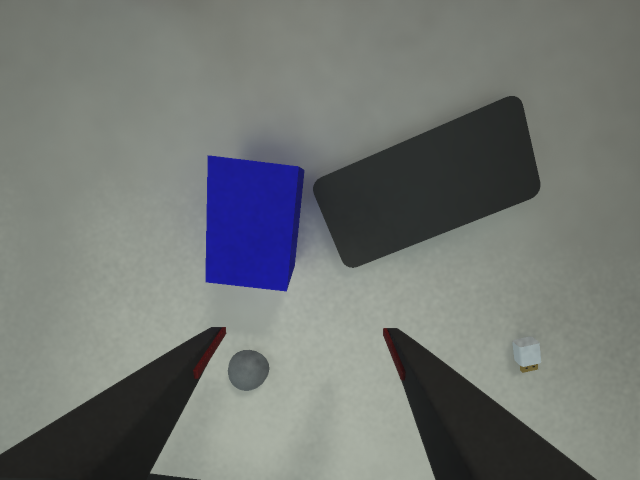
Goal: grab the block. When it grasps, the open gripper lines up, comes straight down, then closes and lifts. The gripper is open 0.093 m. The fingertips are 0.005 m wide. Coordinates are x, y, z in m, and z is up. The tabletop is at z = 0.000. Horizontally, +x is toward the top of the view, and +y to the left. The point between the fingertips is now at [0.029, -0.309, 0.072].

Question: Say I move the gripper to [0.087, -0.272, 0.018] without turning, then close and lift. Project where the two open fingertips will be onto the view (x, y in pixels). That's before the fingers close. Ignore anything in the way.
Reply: [197, 219] and [321, 219]

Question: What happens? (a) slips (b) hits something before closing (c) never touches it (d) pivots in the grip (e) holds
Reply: e

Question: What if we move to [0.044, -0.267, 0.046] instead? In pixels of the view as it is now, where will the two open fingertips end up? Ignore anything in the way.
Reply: [177, 288] and [313, 289]

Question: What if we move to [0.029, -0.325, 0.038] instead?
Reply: [266, 302] and [394, 303]
